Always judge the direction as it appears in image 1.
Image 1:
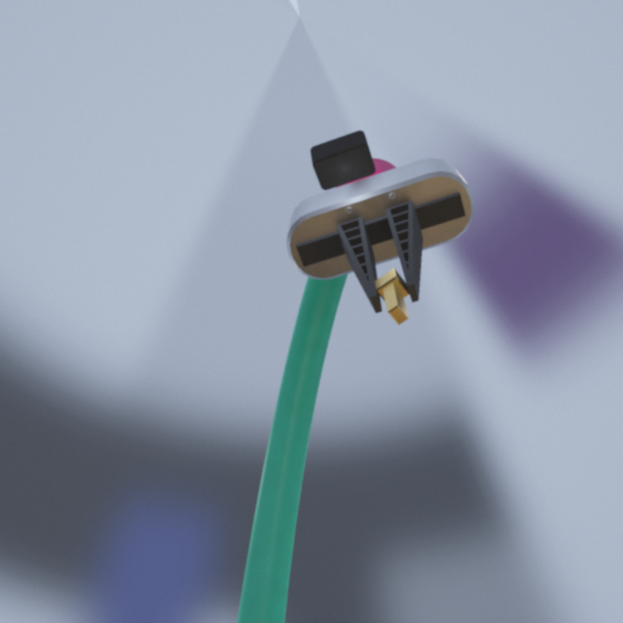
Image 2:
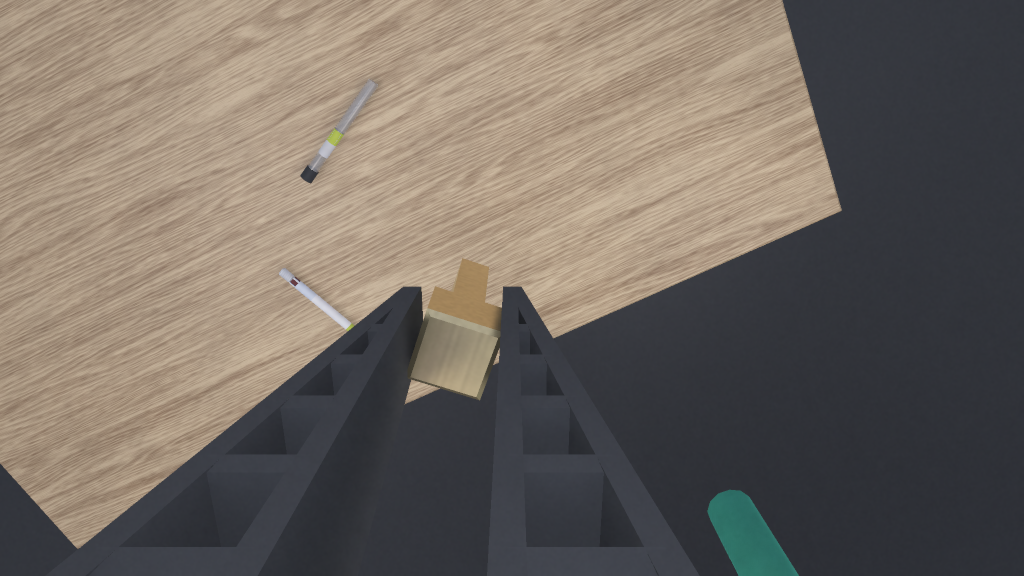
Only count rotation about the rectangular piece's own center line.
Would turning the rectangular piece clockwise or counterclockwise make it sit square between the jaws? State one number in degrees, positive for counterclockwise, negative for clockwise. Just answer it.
-19
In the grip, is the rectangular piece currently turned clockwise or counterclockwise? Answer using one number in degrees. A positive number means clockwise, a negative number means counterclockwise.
-19
